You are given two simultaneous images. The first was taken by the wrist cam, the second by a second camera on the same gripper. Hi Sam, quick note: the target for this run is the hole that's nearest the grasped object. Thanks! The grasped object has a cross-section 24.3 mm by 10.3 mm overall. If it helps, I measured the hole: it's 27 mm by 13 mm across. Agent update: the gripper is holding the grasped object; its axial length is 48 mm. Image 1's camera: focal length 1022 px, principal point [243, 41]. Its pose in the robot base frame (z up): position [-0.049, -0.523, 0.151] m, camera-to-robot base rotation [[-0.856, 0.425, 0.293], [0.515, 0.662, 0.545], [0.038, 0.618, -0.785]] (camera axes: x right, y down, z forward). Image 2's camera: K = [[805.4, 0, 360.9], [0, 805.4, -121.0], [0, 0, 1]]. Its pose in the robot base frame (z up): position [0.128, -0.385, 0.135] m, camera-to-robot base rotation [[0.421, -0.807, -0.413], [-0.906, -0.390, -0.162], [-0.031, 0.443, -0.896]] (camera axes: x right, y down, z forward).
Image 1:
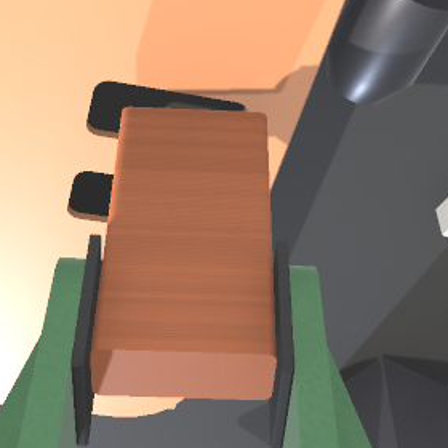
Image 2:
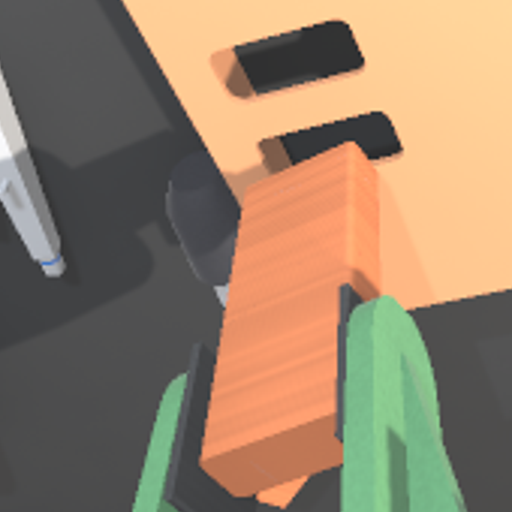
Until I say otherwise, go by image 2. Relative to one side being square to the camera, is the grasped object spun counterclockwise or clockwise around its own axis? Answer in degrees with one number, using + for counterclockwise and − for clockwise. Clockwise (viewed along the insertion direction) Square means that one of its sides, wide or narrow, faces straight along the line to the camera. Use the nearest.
+35

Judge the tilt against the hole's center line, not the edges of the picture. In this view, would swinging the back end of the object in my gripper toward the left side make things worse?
No

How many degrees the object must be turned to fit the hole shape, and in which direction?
11° clockwise

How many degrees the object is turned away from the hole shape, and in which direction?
11° counterclockwise

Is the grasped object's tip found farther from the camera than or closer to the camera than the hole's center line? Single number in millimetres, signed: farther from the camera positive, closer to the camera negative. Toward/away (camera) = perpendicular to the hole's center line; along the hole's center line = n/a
+4

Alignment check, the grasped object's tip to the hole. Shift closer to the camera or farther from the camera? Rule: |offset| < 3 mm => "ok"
Closer
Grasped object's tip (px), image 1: [193, 132]
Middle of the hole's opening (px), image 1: [167, 119]
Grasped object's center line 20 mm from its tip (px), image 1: [190, 220]
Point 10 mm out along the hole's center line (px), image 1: [165, 160]
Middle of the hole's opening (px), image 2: [329, 149]
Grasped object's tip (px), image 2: [311, 182]
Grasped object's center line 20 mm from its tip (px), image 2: [304, 275]
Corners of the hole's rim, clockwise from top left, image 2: [251, 141], [385, 108], [407, 158], [277, 188]
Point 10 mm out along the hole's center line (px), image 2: [326, 191]
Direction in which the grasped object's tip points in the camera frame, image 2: [0.00, -0.44, 0.90]
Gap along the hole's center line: 5 mm
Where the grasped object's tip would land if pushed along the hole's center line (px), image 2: [313, 163]
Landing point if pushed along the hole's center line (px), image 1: [193, 113]

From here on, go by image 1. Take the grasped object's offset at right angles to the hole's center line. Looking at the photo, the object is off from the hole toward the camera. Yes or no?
Yes

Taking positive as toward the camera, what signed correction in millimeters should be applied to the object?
-1 mm
